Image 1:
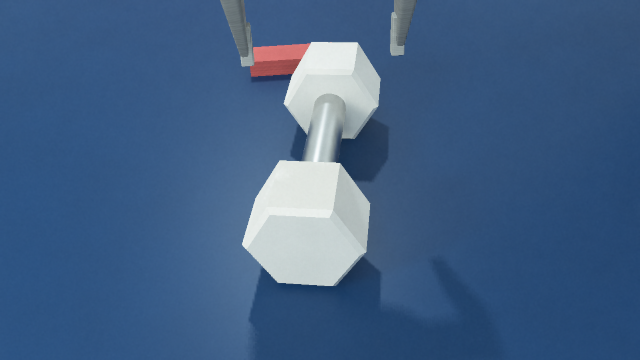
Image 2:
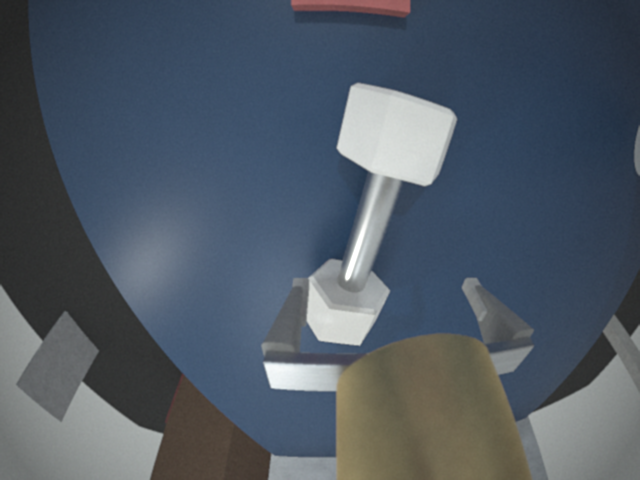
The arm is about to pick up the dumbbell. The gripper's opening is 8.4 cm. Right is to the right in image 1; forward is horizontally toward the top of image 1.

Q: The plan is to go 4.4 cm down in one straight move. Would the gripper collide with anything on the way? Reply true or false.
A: false
